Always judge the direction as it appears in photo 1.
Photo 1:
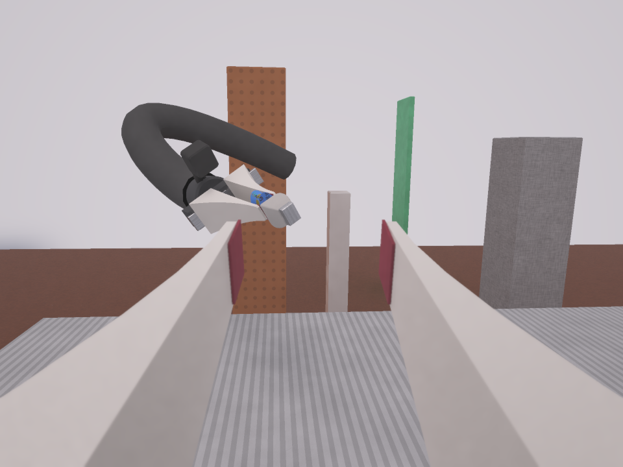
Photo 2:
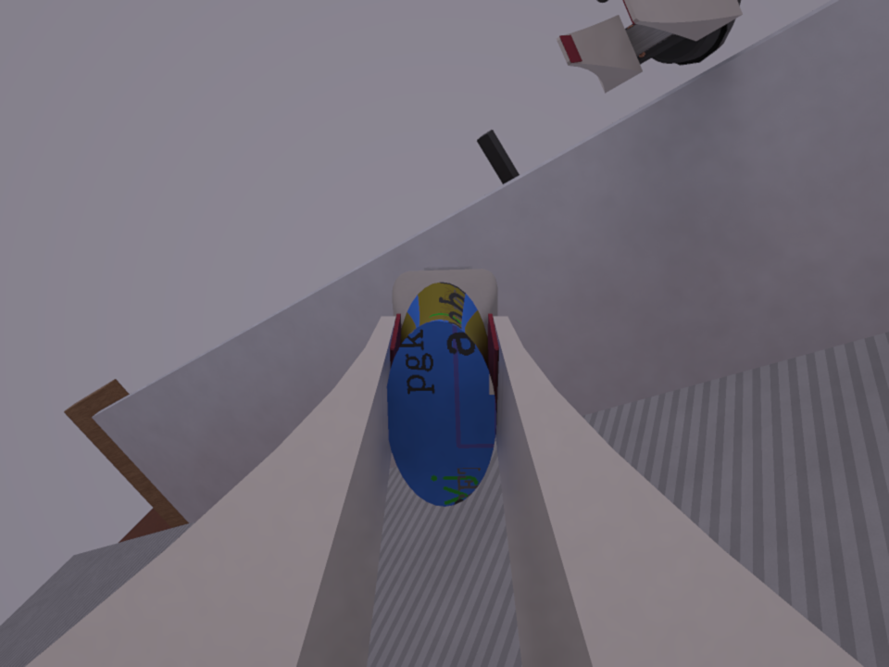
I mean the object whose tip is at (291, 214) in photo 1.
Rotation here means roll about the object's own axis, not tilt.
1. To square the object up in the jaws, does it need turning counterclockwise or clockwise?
Counterclockwise
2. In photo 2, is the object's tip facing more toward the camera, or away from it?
Away
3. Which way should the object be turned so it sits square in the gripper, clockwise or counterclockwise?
Counterclockwise
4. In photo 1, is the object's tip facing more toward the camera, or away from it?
Toward
